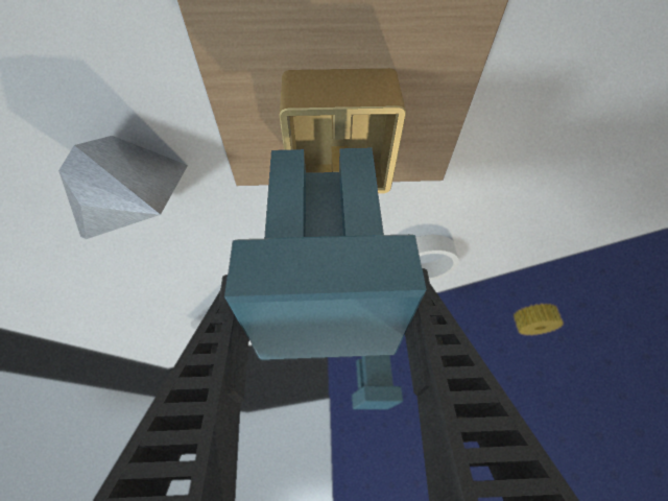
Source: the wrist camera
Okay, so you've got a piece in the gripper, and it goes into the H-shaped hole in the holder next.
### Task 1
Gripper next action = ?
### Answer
Shift the piece 7 mm right and 2 mm to the far side. Then push it straight in.
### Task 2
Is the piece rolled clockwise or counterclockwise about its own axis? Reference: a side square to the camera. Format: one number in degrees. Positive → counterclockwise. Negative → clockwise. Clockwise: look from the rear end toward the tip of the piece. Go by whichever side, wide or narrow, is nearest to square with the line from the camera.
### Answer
0.0
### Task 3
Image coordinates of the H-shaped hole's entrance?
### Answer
(341,157)
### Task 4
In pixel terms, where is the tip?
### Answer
(322,184)
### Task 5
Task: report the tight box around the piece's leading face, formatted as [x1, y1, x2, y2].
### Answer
[272, 148, 371, 213]
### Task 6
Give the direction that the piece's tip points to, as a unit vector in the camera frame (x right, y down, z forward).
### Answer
[-0.04, -0.84, 0.55]
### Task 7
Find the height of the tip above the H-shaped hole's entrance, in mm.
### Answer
13
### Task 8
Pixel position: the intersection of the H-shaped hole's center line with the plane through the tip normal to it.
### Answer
(343,186)
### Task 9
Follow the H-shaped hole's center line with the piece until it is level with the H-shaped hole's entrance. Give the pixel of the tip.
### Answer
(321,154)
